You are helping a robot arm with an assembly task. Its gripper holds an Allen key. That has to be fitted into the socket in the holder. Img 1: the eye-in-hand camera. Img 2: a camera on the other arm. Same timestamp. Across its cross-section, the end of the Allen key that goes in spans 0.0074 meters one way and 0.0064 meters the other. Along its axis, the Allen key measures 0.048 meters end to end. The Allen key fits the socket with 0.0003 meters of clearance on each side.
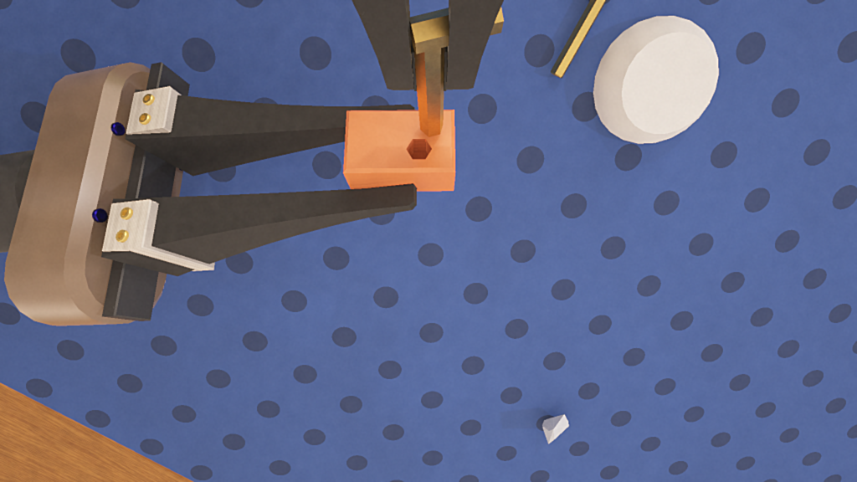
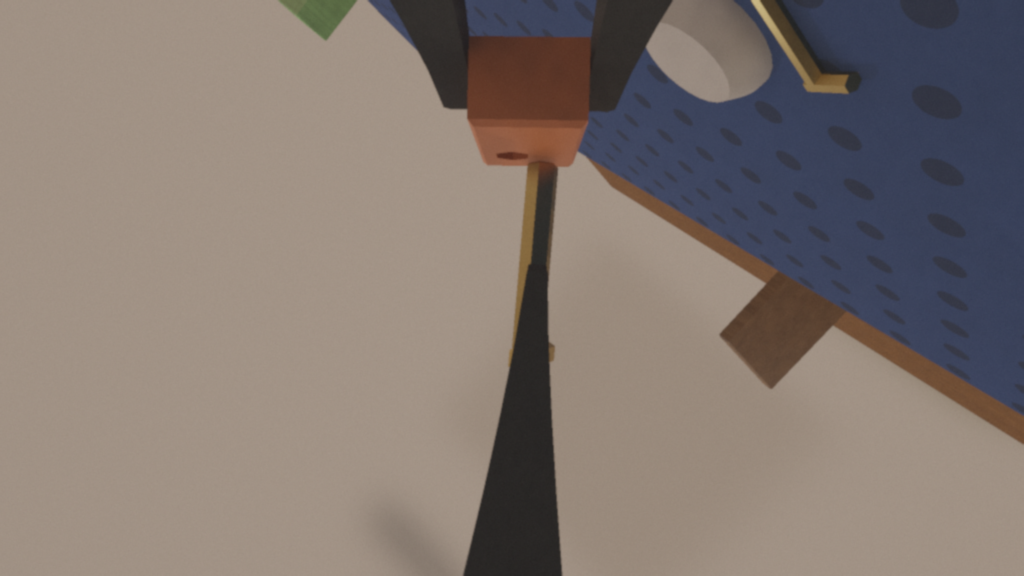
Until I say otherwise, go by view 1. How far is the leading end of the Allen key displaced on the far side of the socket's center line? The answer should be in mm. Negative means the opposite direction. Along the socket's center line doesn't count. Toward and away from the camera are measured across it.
+7
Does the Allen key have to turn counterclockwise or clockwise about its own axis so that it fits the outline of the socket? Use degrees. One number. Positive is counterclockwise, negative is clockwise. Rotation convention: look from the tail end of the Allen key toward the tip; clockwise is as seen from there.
-15
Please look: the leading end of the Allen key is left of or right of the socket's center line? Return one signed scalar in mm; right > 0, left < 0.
+4
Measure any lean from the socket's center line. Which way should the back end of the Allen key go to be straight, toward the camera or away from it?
Away from the camera, by 3°.
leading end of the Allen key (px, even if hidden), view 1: [431, 127]
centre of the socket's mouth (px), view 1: [419, 149]
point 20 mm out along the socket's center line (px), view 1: [416, 113]
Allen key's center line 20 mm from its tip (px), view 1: [430, 93]
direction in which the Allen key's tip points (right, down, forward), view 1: [0.02, 0.22, 0.98]
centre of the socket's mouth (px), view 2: [512, 156]
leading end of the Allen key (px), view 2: [543, 164]
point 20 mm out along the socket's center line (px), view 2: [510, 245]
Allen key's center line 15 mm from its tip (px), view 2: [537, 229]
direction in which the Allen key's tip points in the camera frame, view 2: [0.08, -1.00, 0.00]
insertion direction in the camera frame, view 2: [0.03, -1.00, -0.01]
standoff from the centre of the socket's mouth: 1 mm
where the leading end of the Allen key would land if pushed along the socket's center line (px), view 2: [543, 160]
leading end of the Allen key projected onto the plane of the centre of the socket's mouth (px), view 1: [431, 128]
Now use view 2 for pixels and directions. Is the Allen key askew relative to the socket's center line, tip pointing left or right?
right
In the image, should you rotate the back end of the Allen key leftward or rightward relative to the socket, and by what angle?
Rightward, 3°
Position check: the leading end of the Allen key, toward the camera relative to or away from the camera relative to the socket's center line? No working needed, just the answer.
away
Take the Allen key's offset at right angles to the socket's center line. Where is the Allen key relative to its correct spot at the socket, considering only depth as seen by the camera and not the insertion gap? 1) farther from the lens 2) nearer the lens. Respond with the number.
1
